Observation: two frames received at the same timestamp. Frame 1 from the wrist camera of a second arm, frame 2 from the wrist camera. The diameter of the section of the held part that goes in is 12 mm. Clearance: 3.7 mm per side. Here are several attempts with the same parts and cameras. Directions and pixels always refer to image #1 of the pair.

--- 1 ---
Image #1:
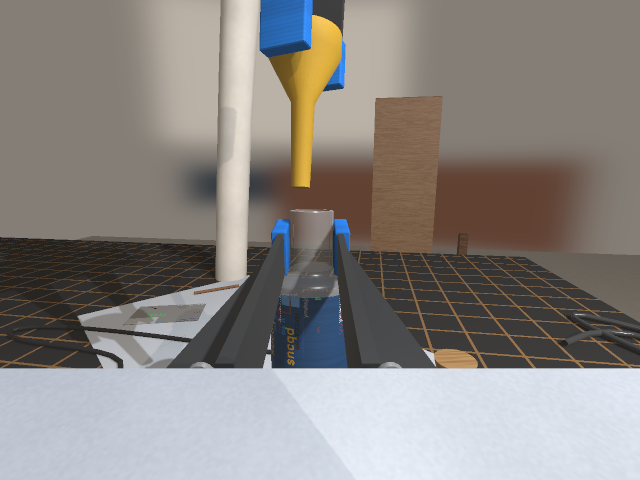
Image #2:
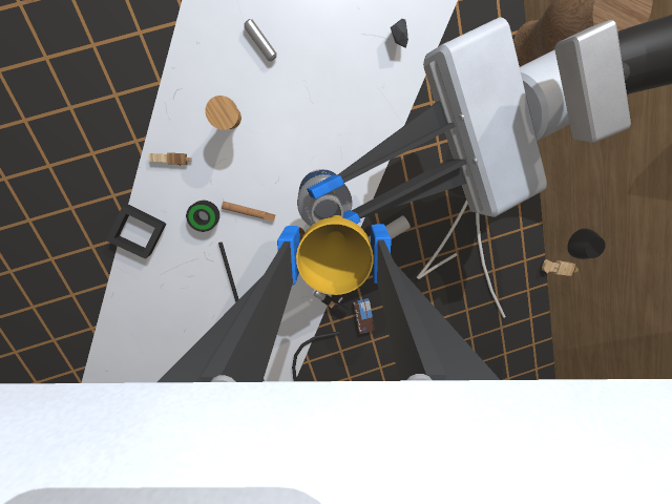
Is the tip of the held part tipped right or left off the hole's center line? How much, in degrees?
left, 2 degrees
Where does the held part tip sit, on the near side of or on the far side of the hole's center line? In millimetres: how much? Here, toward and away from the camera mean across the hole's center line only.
near side, 3.5 mm
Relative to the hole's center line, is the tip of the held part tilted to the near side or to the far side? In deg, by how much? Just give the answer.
near side, 5 degrees
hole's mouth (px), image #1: [311, 210]
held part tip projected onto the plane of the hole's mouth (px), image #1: [300, 210]

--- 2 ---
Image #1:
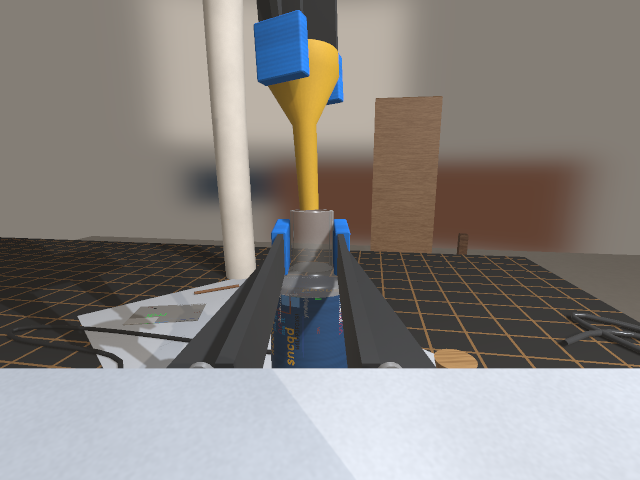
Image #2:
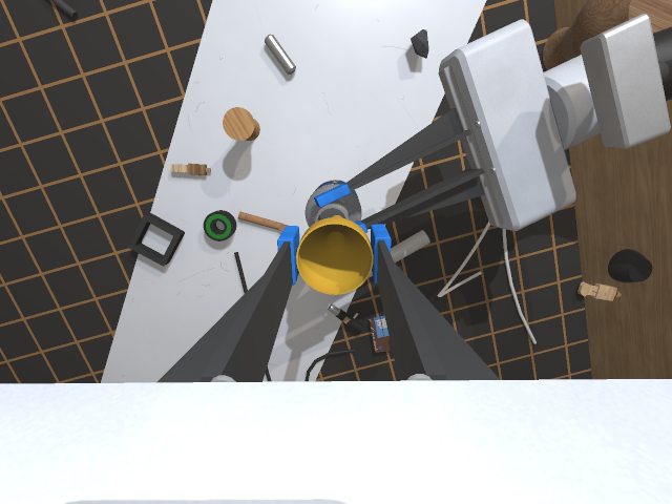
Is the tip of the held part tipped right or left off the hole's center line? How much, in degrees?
right, 3 degrees
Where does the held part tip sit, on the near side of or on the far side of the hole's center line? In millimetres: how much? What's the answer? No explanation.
near side, 3.2 mm
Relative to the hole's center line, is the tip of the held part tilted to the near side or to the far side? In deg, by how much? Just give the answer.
near side, 1 degree
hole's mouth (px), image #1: [311, 210]
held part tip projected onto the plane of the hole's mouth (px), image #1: [309, 210]
